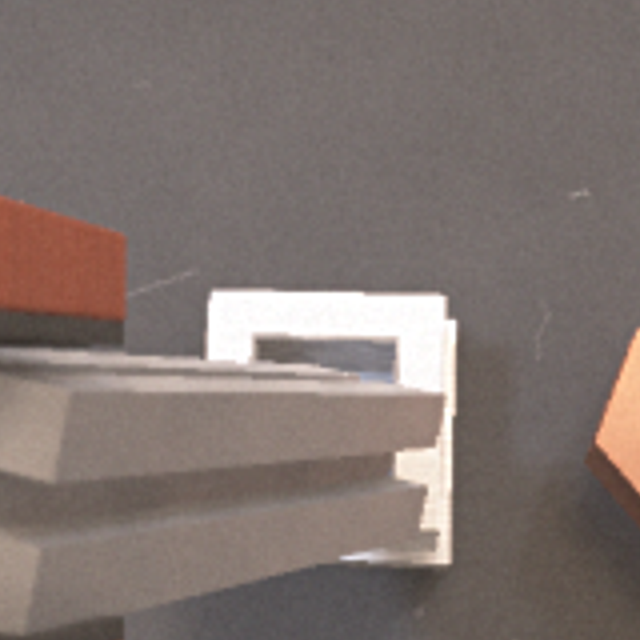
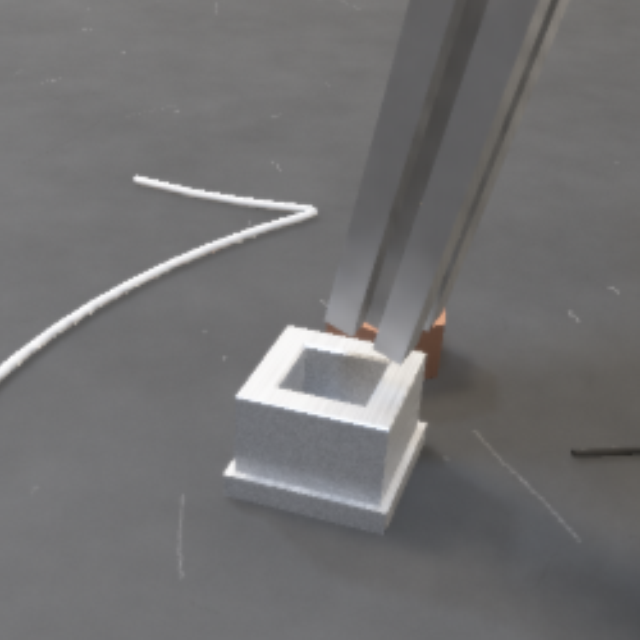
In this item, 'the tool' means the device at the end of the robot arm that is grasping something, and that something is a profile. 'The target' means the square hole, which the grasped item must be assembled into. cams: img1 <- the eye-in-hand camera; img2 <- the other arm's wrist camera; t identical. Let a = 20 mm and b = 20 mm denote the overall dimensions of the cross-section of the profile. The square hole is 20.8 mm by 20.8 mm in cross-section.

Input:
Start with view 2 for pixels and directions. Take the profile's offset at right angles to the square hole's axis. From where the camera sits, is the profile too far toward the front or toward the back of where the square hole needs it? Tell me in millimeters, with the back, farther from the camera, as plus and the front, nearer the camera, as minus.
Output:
+4.3 mm
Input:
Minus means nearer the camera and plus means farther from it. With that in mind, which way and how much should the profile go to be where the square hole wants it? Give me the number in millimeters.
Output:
-4.3 mm
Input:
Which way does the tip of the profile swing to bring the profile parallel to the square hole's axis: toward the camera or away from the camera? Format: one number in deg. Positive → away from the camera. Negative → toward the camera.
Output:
-20
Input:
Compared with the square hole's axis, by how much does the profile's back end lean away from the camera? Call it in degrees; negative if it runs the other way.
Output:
-20
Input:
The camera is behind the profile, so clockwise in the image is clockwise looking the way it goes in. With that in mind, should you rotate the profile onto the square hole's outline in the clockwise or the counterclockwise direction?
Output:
Rotate it in the counterclockwise direction.
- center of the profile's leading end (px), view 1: [363, 450]
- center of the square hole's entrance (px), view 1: [321, 407]
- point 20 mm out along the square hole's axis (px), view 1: [316, 375]
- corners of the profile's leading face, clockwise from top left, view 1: [310, 364], [447, 394], [417, 538], [282, 504]
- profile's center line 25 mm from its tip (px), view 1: [300, 456]
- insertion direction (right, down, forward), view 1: [0.13, 0.22, 0.97]
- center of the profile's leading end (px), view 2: [384, 316]
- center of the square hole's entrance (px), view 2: [334, 373]
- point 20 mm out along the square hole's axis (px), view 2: [340, 294]
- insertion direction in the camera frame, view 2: [-0.03, 0.81, 0.59]
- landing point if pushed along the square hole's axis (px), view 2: [379, 367]
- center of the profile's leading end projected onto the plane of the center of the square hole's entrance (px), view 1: [364, 468]
